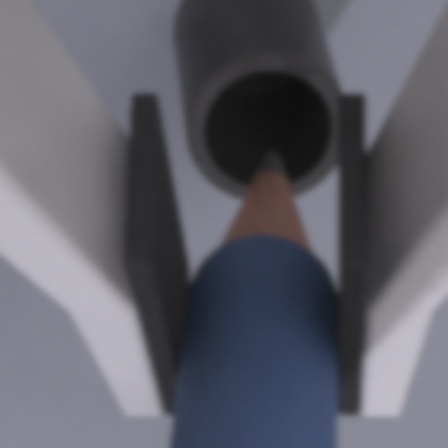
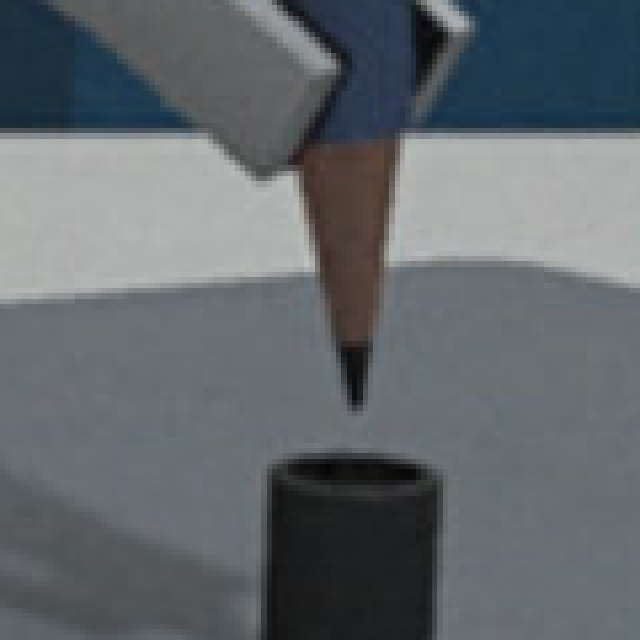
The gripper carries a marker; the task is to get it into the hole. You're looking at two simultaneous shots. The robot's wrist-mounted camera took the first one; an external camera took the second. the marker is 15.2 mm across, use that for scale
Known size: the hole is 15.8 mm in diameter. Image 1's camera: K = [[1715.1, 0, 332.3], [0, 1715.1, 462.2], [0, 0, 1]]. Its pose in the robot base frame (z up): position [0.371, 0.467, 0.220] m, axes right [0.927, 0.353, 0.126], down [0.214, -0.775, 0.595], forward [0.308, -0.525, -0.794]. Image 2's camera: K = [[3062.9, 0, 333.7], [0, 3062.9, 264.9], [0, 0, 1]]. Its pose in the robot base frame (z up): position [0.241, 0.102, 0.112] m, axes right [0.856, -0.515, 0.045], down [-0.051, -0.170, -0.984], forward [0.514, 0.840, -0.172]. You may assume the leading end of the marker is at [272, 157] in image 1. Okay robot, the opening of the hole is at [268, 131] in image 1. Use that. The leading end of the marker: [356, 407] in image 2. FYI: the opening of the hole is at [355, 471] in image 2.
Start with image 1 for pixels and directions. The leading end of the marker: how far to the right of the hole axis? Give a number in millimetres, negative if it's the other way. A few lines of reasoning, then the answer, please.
Leading end at [272, 157], hole at [268, 131]
Gap along the axis ≈ 7.4 mm
Pushed straight in, it lands at [266, 130]
Its miss has a component of 2.0 px to the left
Scale that way ≈ 8.26 px/mm
Offset = 2.0 / 8.26 = 0.2 mm
Answer: -0.2

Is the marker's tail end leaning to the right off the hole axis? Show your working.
Leading end at [272, 157]
50 mm back along its center line: [257, 397]
If it were straight, that would be at [324, 398]
The difference has a component of 65.3 px to the left
At about 10.6 px/mm, that's 65.3 / 10.6 = 6.2 mm
Its tail end leans asin(6.2 / 50) = 7° that way, so its leading end points to the right
Answer: no

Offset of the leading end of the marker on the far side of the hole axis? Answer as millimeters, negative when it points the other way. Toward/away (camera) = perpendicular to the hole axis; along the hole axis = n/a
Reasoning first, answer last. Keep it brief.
Image 1: leading end at [272, 157], hole at [268, 131]
Image 2: leading end at [356, 407], hole at [355, 471]
Let g be the gap along the axis, d the offset away from image 1's camera, and s the offset to the right in image 1
s ≈ -0.2 mm
In image 1 it looks 3.1 mm out along the axis: 0.44 g + 0.9 d = 3.1
In image 2 it looks 7.1 mm out along the axis: 0.97 g - 0.11 d + 0.21 s = 7.1
Solving: g = 7.3 mm, d = -0.1 mm
Answer: -0.1

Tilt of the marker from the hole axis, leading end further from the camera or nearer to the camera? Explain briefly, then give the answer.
If it were straight, the marker would be seen about 27° from end-on
It's seen about 26° from end-on
Its tail end leans 27 - 26 = 1° nearer to the camera, so its leading end points further from the camera
Answer: further
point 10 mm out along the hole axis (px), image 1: [276, 168]
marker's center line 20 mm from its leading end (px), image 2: [349, 235]
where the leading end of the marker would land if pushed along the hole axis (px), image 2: [353, 472]
